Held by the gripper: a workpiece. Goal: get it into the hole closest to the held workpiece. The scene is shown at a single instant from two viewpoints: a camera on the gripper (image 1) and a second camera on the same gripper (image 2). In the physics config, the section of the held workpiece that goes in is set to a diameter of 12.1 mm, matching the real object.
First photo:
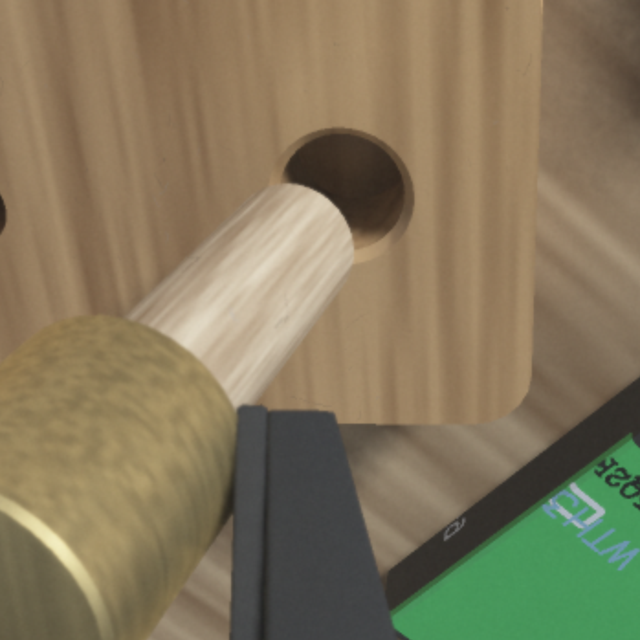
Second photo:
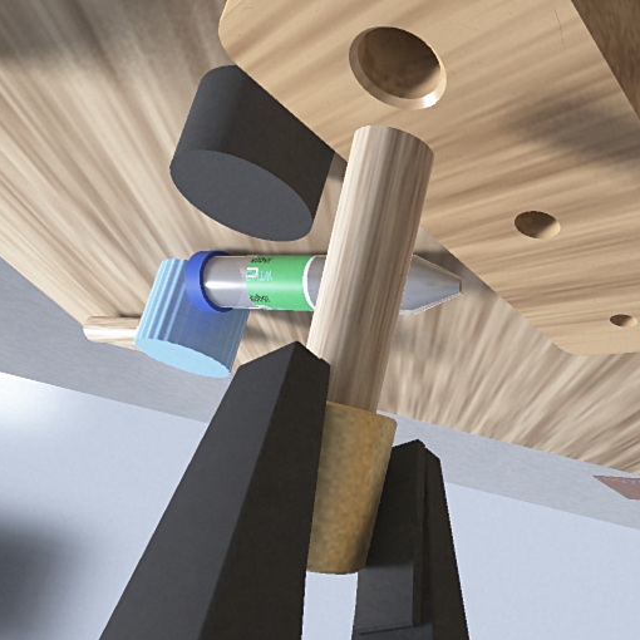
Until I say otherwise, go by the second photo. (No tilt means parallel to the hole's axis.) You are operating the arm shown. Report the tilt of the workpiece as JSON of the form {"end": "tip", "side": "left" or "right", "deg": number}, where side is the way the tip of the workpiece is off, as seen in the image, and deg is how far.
{"end": "tip", "side": "left", "deg": 3}

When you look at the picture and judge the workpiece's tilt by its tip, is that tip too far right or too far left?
The tip is too far left.

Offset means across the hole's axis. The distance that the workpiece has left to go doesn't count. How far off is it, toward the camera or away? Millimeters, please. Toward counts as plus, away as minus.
-2.1 mm

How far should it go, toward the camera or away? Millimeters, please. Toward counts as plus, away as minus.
+2.1 mm

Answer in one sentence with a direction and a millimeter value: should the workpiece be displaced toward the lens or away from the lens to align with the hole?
It should be displaced 2.1 mm toward the lens.

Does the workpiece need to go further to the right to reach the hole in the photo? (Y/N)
N

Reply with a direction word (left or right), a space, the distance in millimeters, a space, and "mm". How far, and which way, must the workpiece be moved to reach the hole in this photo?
left 2.6 mm

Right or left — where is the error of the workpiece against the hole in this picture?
Right

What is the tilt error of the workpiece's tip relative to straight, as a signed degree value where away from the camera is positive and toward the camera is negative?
-12°

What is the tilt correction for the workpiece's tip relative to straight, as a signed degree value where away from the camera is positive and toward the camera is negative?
+12°
